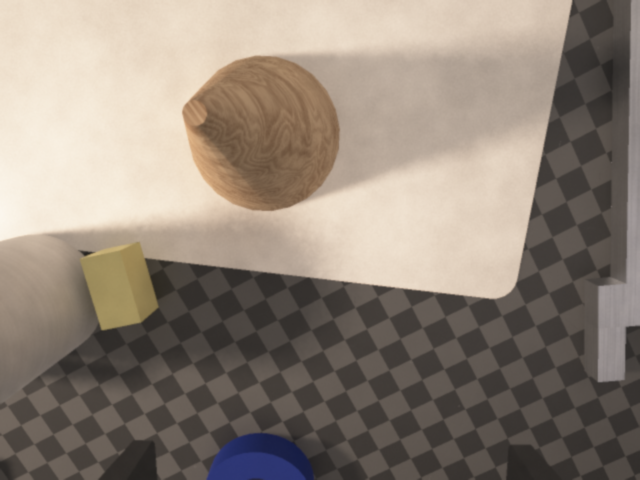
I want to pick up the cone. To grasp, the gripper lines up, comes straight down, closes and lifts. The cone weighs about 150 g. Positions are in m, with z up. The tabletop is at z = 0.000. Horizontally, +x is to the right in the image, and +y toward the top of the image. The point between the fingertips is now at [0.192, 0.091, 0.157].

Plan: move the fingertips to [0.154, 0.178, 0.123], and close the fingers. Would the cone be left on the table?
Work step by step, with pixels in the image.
Open fingertips: [49, 111] and [345, 109]
Their height above the table: 0.123 m
Way in: clear.
The fingers overlap it by 0.007 m from their tips.
Width at the pads: 0.010 m
Once gripped, the pads press on it about 15° from head-on.
Weight: about 150 g
Center of mass: [253, 132], 0.000 m horizontally from the middle of where it's gripped
The pads can hold that.
Answer: No

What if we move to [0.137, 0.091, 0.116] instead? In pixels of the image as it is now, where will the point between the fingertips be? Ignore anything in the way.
[165, 382]

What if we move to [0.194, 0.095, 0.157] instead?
[339, 453]

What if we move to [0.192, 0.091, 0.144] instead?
[330, 435]

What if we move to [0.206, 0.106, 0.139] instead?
[381, 377]

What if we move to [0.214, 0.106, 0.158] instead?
[428, 412]
